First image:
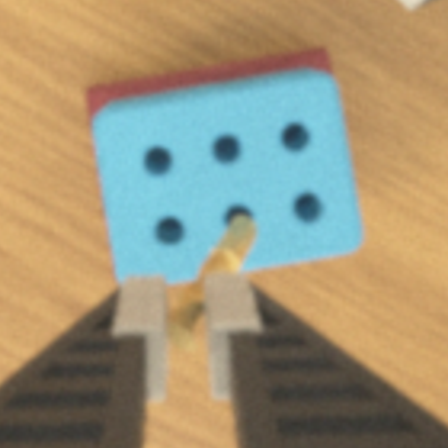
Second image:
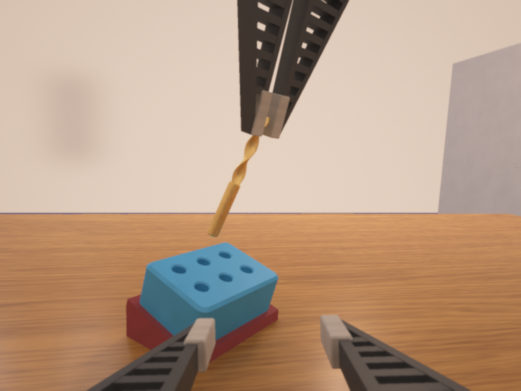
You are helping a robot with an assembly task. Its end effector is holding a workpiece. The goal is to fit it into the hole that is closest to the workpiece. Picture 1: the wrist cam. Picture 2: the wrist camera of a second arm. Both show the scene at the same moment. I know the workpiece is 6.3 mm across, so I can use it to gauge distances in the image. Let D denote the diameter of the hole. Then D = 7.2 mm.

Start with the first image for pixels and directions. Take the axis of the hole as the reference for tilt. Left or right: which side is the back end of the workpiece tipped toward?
Left
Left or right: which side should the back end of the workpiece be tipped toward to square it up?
Right
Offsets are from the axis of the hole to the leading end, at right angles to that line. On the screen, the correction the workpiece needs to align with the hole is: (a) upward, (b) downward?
(b) downward
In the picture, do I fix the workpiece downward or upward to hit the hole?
Fix it downward in the picture.
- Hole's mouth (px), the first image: (239, 219)
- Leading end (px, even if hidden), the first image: (244, 229)
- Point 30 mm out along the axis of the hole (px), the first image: (249, 251)
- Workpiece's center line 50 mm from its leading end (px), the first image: (201, 299)
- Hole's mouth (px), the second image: (203, 261)
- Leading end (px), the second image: (212, 235)
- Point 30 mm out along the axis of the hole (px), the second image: (216, 210)
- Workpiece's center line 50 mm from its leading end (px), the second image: (251, 147)
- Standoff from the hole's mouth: 16.7 mm
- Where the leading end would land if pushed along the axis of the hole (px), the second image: (205, 262)
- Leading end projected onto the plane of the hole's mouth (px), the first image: (238, 213)
